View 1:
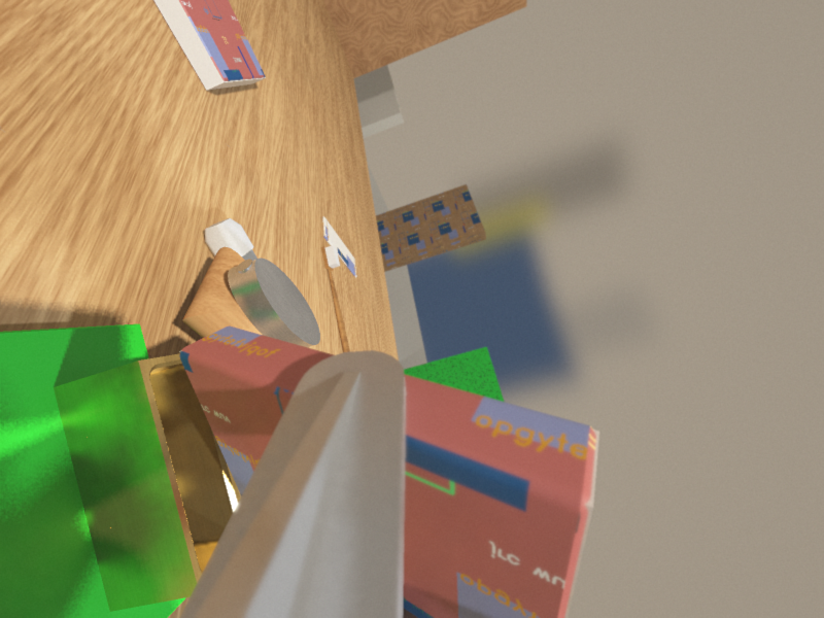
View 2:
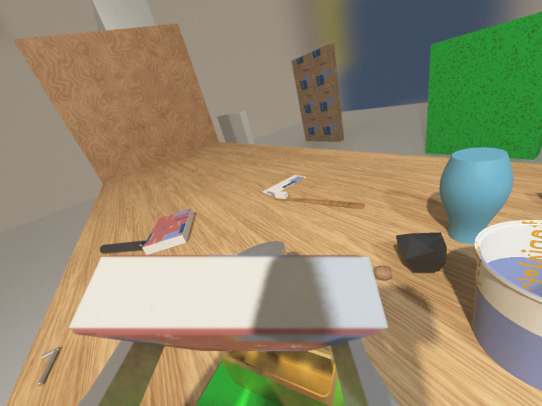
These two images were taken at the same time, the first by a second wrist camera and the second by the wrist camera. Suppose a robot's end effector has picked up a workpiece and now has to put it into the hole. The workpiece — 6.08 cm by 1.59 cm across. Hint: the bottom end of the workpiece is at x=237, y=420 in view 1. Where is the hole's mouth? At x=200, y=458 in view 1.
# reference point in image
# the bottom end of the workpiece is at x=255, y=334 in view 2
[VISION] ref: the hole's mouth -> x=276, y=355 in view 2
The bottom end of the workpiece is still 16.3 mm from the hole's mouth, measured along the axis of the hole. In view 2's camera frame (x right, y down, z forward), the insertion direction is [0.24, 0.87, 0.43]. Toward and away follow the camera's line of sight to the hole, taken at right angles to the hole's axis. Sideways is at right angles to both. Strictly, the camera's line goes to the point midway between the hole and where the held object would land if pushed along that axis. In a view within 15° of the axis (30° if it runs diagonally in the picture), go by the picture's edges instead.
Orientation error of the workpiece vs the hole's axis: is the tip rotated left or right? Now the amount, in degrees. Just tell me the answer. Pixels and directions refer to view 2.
0.3 degrees left

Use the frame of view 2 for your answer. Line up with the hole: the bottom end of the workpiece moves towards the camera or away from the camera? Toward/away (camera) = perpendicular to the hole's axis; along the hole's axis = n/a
towards

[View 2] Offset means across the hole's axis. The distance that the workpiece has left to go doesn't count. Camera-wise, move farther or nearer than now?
Nearer

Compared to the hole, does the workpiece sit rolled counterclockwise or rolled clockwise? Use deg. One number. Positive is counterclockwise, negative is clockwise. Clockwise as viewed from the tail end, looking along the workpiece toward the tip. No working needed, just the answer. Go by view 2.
22.5

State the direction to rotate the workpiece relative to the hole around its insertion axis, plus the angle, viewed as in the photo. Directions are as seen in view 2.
clockwise, 22.5°

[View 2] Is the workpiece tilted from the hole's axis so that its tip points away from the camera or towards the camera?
away

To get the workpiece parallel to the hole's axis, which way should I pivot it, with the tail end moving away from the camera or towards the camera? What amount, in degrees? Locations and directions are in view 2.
31.5 degrees away

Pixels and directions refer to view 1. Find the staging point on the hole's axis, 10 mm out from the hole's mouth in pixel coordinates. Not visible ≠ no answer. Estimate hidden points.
x=227, y=451

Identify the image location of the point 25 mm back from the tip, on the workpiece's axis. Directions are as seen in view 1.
x=294, y=447

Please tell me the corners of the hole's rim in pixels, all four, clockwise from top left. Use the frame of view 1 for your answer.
x=151, y=369, x=195, y=360, x=243, y=535, x=205, y=575

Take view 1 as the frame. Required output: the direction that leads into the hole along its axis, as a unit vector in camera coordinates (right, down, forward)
[-0.95, 0.28, 0.15]

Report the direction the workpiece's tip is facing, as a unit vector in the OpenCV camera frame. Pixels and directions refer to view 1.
[-0.87, -0.15, 0.47]

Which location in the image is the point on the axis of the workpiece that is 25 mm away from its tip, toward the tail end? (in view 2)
x=252, y=328

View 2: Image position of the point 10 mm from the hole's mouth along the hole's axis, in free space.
x=272, y=345

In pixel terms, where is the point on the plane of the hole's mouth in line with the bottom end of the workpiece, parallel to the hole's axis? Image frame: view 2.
x=263, y=351

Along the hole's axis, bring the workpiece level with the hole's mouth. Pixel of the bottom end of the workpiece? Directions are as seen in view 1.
x=192, y=432
